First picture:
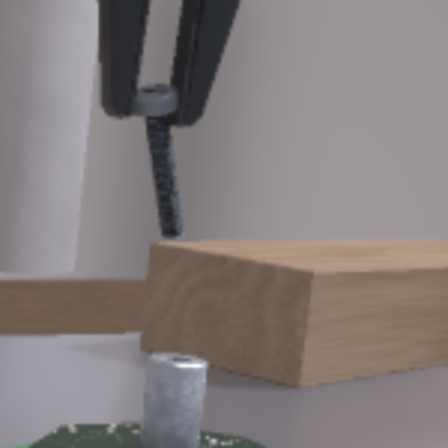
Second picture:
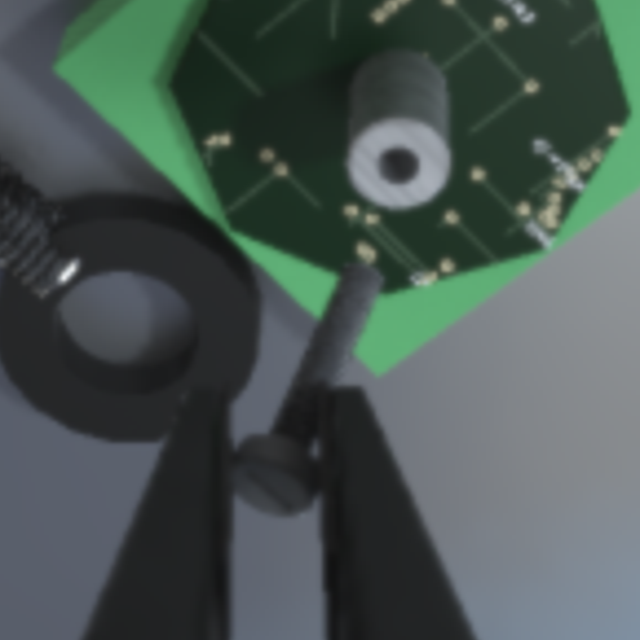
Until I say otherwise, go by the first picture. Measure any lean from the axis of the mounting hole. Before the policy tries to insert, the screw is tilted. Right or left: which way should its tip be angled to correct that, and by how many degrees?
Left, 12.5 degrees

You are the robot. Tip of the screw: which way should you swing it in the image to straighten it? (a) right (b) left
b

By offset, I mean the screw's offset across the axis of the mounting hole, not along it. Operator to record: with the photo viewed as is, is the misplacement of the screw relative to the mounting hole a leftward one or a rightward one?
Leftward

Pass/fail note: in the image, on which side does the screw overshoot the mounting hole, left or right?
Left

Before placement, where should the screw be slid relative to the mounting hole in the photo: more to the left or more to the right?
It should be slid more to the right.

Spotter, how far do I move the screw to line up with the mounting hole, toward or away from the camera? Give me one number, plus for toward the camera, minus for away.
-1.0 mm

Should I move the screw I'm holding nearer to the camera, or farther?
I should move it farther.

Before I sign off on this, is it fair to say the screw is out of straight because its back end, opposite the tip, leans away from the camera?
No
